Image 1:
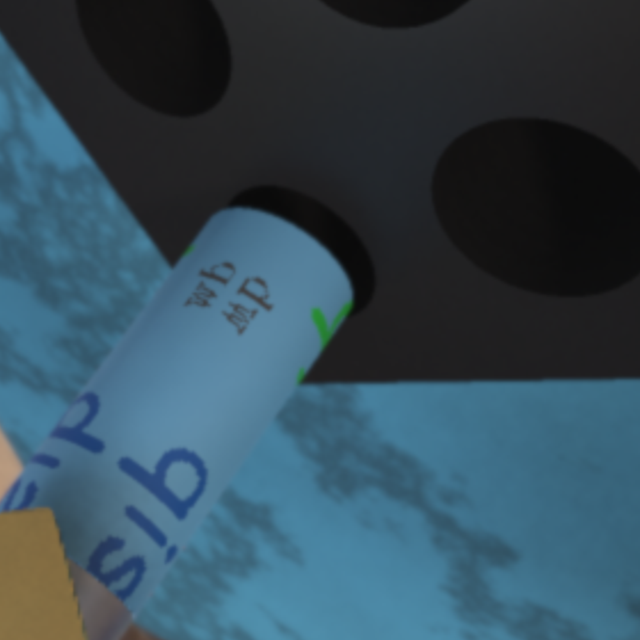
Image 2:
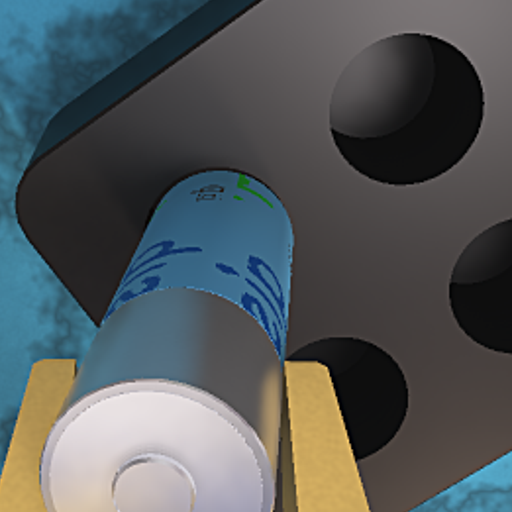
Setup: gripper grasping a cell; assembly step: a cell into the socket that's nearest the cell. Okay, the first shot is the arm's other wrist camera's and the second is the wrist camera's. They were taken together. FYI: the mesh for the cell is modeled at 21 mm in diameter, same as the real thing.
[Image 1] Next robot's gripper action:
Tilt the cell's tail end 4° left and 6° to the near side, pivoting on its leading end. Move the cell 0.9 mm right. Then push it straight in.
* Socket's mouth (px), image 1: (296, 255)
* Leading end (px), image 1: (278, 265)
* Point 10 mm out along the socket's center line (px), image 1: (252, 308)
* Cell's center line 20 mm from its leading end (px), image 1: (191, 386)
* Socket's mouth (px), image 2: (217, 238)
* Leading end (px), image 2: (220, 239)
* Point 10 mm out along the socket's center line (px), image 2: (219, 260)
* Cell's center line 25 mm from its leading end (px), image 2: (204, 301)
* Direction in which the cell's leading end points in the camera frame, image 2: [0.15, -0.32, 0.93]
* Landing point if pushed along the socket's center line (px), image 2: (220, 233)
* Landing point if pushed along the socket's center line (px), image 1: (290, 250)
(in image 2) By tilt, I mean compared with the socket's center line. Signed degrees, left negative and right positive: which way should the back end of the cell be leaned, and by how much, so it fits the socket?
+7°
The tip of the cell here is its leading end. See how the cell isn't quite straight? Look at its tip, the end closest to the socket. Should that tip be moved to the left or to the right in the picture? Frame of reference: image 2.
Left
